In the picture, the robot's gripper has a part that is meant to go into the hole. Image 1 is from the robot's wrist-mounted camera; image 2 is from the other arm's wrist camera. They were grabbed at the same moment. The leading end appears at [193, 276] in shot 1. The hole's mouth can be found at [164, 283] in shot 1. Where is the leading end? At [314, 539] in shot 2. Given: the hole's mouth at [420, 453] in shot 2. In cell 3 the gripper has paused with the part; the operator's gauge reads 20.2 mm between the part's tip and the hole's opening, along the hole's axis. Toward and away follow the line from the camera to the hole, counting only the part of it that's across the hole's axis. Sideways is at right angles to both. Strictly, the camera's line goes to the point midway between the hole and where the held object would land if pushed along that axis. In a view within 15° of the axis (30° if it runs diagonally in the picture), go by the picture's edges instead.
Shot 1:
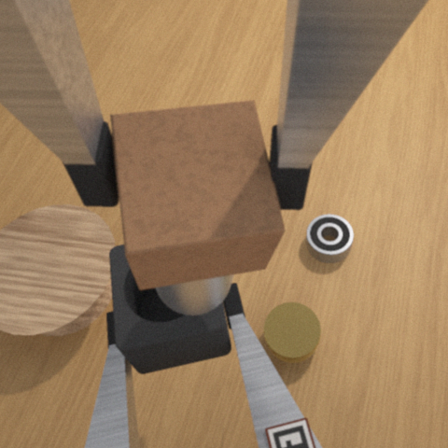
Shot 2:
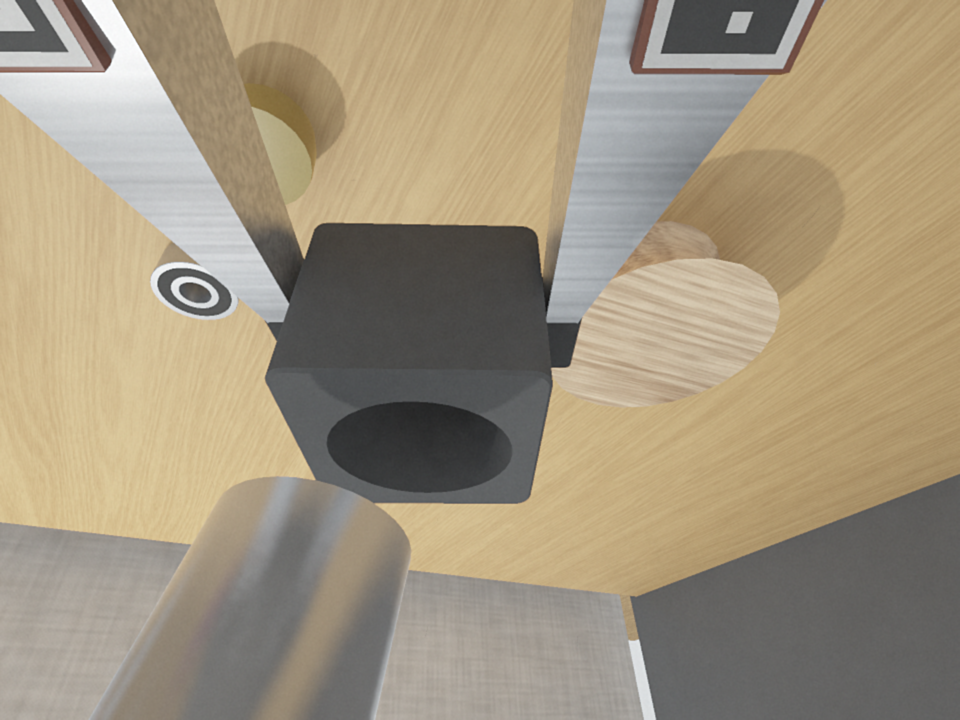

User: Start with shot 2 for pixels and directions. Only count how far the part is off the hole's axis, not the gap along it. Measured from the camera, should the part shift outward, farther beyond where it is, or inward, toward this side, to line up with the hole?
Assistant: Outward
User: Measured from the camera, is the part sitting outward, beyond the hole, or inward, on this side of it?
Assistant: Inward
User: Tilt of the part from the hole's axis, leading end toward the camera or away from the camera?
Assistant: away
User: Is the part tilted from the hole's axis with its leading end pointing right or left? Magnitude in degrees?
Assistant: right, 8 degrees
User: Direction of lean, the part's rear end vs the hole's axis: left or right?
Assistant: left
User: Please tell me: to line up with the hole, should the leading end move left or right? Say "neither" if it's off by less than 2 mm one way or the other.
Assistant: right
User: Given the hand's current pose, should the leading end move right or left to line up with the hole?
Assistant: right
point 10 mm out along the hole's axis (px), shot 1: [160, 273]
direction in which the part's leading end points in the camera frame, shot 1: [-0.11, 0.38, 0.92]
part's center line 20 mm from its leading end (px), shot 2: [257, 684]
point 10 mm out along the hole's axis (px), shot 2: [416, 502]
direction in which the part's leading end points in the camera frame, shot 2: [0.09, -0.62, 0.78]
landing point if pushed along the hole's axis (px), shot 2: [337, 425]
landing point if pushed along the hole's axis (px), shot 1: [199, 296]
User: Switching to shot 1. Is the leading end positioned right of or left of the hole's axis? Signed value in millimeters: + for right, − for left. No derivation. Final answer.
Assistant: +12.0
